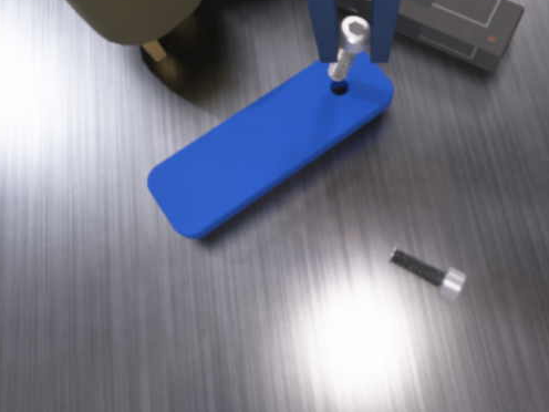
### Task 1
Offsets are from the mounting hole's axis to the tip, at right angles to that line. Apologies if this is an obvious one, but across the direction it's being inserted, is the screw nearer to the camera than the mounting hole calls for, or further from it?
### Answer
further

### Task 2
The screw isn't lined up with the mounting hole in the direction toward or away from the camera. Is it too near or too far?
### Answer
Too far

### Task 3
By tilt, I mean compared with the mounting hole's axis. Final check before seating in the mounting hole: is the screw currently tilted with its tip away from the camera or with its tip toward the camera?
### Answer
It is tilted with its tip 5° toward the camera.

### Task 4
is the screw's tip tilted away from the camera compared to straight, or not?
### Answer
no

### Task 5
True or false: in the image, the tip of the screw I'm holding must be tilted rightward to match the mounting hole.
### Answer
True

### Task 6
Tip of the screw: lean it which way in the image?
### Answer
Right

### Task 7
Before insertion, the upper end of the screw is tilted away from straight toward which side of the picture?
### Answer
Right
